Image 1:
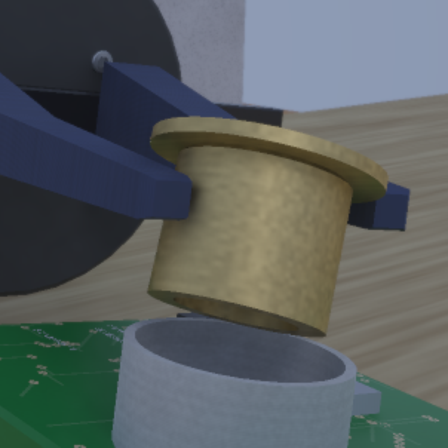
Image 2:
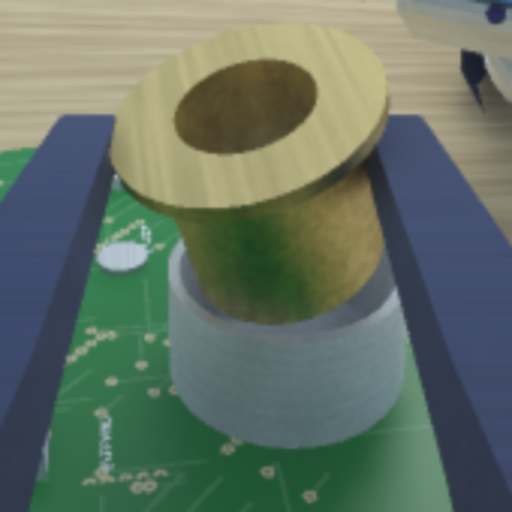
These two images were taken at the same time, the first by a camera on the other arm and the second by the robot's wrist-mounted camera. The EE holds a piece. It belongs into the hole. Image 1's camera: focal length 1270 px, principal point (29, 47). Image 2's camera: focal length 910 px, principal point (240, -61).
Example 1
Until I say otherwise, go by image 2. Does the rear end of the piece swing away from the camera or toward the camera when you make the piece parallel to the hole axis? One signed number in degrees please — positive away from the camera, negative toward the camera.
14

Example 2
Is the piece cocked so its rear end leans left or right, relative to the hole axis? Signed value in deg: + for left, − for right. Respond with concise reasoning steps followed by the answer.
Leading end at (288, 243)
20 mm back along its center line: (250, 121)
If it were straight, that would be at (289, 96)
The difference has a component of 38.3 px left
At about 8.34 px/mm, that's 38.3 / 8.34 = 4.6 mm
Its rear end leans asin(4.6 / 20) = 13° that way, so its leading end points right
So: 13

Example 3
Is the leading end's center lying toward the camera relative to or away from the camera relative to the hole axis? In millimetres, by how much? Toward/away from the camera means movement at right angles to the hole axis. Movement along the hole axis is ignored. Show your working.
Image 2: leading end at (288, 243), hole at (287, 264)
Image 1: leading end at (235, 314), hole at (238, 349)
Let g be the gap along the axis, d the offset away from image 2's camera, and s the offset to the right in image 2
s ≈ 0.1 mm
In image 2 it looks 2.5 mm out along the axis: 0.84 g + 0.54 d = 2.5
In image 1 it looks 4.5 mm out along the axis: 0.97 g - 0.21 d - 0.12 s = 4.5
Solving: g = 4.2 mm, d = -1.9 mm
So: 1.9 mm toward
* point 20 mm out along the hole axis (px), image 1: (256, 202)
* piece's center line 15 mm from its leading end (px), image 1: (257, 207)
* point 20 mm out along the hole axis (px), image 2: (289, 122)
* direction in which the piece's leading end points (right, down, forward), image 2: [0.24, 0.87, 0.44]
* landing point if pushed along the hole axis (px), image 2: (287, 273)
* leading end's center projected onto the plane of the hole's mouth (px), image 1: (231, 344)
